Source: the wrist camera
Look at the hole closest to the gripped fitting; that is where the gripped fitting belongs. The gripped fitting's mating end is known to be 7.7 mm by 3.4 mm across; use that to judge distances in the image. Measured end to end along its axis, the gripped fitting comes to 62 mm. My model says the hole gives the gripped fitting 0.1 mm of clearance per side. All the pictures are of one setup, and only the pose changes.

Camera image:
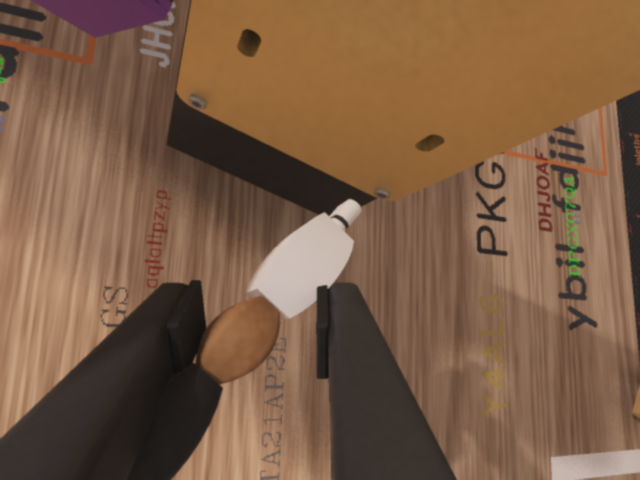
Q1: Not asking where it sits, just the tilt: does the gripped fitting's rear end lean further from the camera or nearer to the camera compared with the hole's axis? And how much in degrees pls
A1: Nearer, 10°
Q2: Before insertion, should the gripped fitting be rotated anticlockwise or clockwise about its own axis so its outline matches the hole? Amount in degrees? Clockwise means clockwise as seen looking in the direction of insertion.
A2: Clockwise, 2°
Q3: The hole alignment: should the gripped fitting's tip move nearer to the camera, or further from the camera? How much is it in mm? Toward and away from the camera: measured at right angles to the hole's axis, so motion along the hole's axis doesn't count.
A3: Further, 3.2 mm
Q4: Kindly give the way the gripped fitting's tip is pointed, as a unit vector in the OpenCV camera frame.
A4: [0.61, -0.70, 0.38]
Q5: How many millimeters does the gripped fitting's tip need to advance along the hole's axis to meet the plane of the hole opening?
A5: 20.3 mm

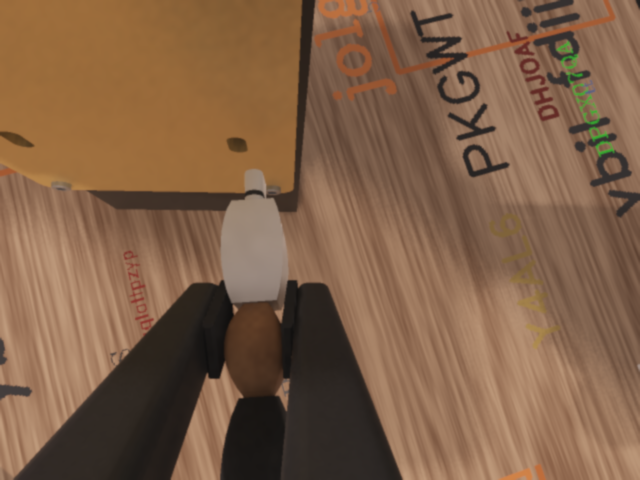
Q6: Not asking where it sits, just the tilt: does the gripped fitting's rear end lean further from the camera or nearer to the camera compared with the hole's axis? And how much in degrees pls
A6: Nearer, 10°
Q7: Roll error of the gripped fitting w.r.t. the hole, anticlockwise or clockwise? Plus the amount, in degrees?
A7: Anticlockwise, 4°
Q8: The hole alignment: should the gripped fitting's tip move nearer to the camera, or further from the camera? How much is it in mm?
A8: Further, 1.3 mm
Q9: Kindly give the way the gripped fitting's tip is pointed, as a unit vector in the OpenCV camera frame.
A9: [-0.06, -0.94, 0.33]
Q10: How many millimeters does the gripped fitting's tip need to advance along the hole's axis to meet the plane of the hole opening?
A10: 6.8 mm

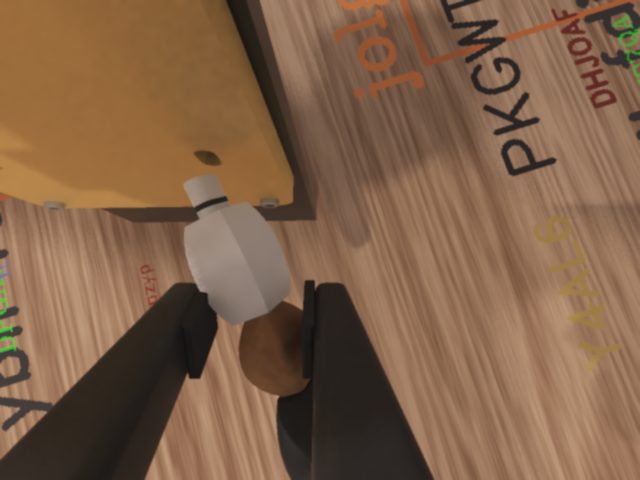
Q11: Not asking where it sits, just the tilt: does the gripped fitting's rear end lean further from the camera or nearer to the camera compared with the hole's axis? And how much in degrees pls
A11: Further, 6°
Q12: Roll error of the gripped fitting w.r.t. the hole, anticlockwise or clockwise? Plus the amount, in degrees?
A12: Anticlockwise, 19°
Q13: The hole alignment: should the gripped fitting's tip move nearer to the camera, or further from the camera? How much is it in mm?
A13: Further, 0.8 mm
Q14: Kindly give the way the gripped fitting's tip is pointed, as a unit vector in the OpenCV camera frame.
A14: [-0.42, -0.90, -0.07]
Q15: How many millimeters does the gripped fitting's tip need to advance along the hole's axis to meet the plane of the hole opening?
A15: 3.9 mm

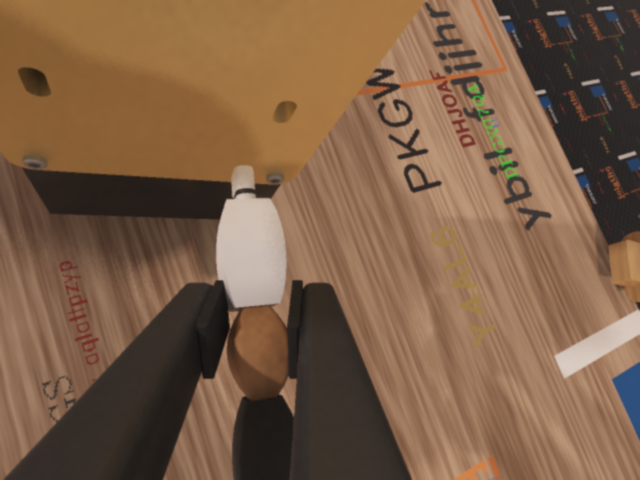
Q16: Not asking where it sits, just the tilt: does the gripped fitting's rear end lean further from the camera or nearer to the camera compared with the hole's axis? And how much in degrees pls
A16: Further, 3°
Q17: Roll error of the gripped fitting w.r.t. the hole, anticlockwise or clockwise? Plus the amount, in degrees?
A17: Anticlockwise, 3°
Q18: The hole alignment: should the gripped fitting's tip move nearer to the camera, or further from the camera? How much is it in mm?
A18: Nearer, 1.0 mm
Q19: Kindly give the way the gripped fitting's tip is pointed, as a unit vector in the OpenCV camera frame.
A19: [-0.12, -0.97, 0.20]
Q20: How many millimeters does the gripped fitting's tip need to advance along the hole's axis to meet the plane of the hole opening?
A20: 11.7 mm

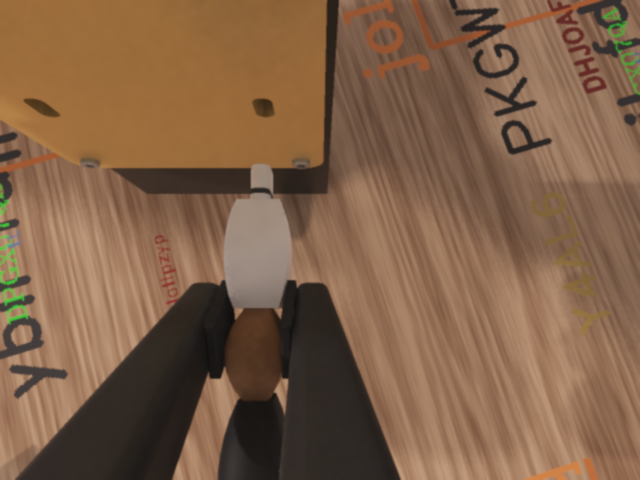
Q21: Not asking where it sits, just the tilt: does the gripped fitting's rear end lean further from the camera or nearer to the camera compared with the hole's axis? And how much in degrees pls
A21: 0°
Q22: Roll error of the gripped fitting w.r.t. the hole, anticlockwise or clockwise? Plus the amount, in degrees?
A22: 0°
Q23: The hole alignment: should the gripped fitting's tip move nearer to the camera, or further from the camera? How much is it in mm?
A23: 0.0 mm
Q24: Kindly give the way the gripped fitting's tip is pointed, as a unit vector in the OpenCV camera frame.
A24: [0.00, -0.99, 0.16]
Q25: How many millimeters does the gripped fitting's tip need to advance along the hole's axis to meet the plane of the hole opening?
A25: 12.0 mm

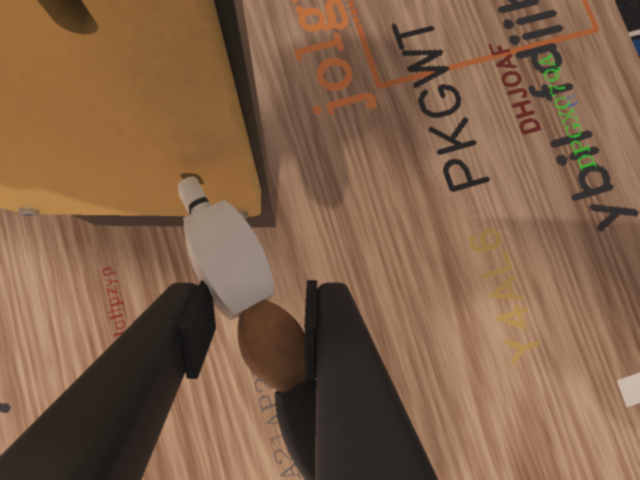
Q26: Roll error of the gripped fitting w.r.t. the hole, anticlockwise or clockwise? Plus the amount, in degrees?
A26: Clockwise, 13°
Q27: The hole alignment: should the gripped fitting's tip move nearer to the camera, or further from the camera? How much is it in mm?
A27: Further, 6.6 mm
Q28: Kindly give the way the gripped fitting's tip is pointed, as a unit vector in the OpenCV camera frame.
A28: [-0.49, -0.87, 0.12]
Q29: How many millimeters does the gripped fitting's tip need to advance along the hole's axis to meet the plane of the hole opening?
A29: 3.2 mm

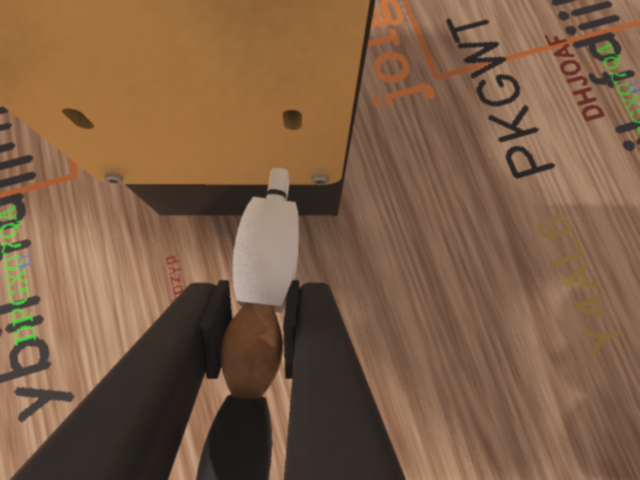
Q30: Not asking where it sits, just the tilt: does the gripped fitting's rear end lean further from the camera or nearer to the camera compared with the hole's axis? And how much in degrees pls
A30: Nearer, 2°
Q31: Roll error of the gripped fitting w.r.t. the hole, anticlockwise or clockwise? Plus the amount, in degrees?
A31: Clockwise, 2°
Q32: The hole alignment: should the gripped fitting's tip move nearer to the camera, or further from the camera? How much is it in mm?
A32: Nearer, 0.3 mm
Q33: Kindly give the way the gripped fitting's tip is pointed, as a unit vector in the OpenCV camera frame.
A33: [0.11, -0.95, 0.28]
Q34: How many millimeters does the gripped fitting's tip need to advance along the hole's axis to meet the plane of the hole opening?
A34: 11.4 mm

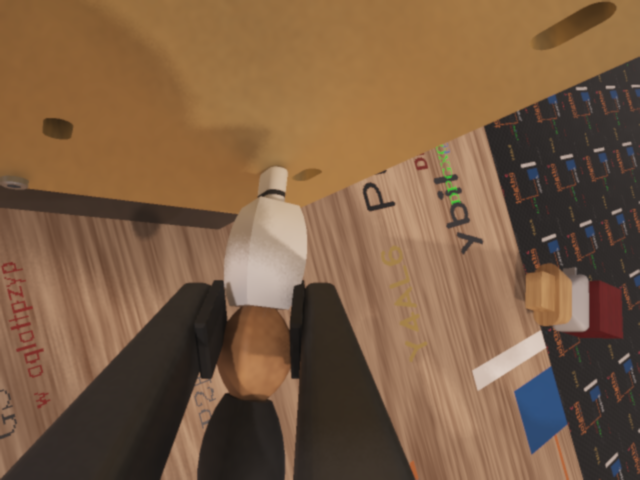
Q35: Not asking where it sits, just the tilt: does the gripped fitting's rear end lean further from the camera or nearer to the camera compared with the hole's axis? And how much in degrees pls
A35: Nearer, 2°
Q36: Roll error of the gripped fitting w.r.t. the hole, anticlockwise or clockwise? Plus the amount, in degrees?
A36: Anticlockwise, 3°
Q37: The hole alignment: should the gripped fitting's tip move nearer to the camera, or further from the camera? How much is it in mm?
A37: Further, 1.9 mm
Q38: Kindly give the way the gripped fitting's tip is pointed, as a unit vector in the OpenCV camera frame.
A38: [0.09, -0.97, 0.22]
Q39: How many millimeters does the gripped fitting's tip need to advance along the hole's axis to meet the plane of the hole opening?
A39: 0.3 mm
